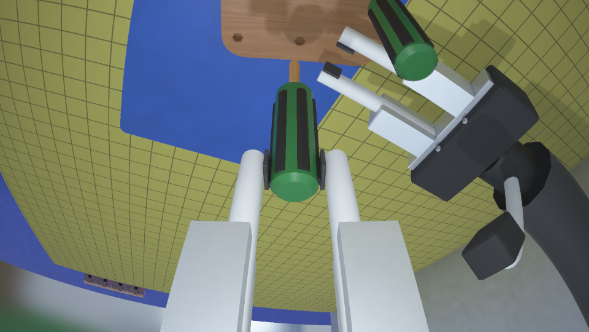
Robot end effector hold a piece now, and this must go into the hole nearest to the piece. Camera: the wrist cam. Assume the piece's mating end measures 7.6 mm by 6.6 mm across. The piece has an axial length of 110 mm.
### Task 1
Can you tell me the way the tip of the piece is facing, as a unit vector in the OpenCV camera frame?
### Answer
[0.00, -0.78, 0.63]
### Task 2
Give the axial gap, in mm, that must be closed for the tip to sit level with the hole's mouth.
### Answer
34.3 mm
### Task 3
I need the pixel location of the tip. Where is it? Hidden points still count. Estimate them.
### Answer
(294, 63)
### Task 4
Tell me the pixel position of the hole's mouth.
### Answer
(300, 41)
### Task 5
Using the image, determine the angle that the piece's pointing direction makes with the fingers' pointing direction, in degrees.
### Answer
14°
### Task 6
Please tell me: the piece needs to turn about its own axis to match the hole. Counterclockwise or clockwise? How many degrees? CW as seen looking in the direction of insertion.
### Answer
Can't tell exactly from this view: somewhere between 23° clockwise and 7° counterclockwise. I'd look again from closer, or from another side.
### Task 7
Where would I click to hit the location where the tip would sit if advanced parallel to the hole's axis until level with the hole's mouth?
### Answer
(293, 41)
